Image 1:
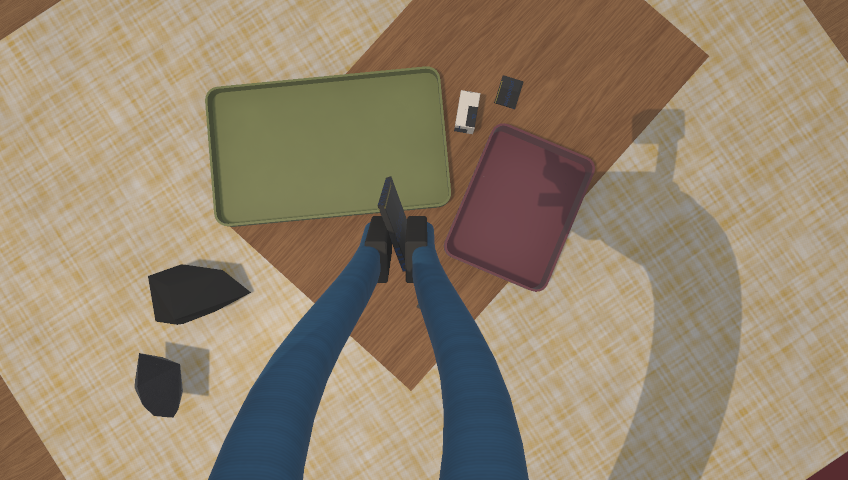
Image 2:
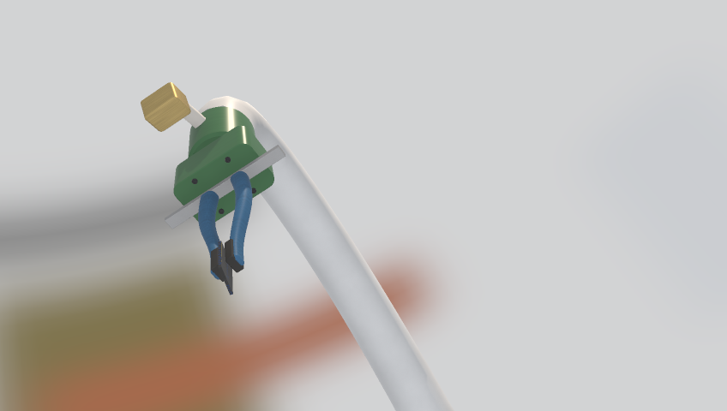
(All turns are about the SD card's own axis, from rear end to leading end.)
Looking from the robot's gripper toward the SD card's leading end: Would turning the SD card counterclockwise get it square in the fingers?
no
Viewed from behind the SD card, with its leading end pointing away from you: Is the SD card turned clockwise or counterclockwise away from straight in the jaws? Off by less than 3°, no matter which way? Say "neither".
counterclockwise
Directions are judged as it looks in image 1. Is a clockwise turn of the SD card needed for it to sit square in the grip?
yes
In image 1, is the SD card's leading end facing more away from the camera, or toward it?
away
